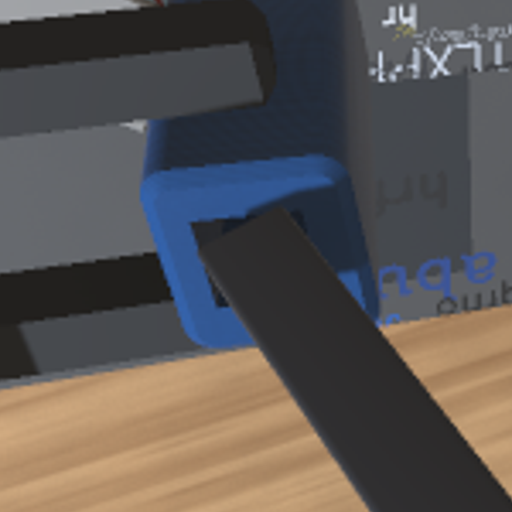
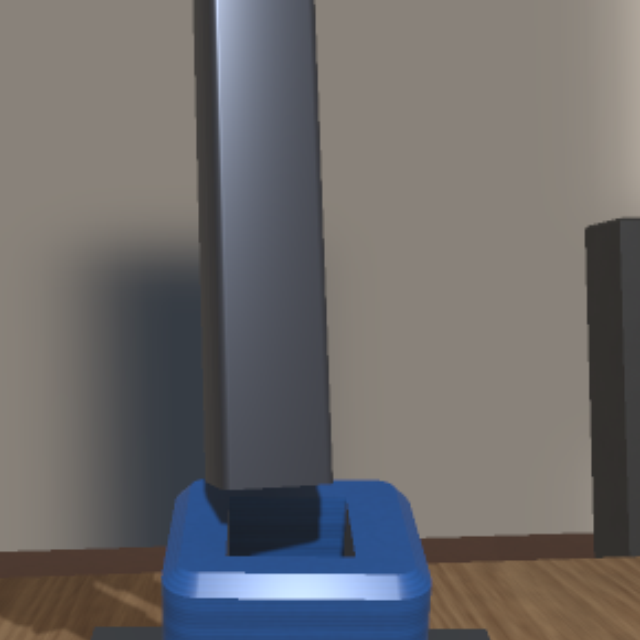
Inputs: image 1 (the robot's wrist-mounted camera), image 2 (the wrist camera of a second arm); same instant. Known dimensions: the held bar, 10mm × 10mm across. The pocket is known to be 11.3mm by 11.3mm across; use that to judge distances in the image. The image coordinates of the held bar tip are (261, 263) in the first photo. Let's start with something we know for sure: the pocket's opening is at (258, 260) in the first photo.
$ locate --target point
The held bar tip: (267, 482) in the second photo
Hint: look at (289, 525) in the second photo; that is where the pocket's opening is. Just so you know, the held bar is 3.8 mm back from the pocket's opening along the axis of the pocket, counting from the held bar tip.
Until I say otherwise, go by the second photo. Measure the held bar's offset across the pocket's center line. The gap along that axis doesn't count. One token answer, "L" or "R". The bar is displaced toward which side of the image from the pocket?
L
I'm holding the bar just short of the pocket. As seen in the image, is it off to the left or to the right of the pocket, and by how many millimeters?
To the left, 2 mm
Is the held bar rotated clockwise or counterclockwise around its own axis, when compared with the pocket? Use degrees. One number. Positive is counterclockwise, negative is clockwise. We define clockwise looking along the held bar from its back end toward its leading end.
+13.2
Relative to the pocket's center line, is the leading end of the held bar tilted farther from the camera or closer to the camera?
closer
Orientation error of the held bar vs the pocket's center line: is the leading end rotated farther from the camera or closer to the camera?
closer
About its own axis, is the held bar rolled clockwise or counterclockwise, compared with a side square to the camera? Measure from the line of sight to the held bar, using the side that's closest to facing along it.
counterclockwise
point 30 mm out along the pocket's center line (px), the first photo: (250, 441)
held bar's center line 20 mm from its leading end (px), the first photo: (329, 357)
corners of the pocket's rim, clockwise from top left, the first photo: (189, 221), (301, 209), (323, 296), (216, 308)
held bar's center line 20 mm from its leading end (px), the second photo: (260, 266)
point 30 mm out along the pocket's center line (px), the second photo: (297, 203)
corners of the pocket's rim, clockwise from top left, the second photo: (230, 496), (346, 498), (355, 557), (225, 555)
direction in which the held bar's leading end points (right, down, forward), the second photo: [0.03, 0.99, -0.10]
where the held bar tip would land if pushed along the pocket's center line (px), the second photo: (266, 520)
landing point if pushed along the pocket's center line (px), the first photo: (261, 242)
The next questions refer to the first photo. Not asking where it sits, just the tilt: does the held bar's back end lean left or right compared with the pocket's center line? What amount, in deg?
19.2 degrees right
